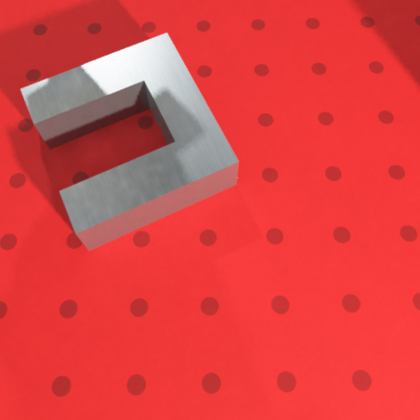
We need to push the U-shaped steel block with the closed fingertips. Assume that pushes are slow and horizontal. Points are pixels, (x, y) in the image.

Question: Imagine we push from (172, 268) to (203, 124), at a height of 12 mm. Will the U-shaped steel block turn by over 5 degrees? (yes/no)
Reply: yes
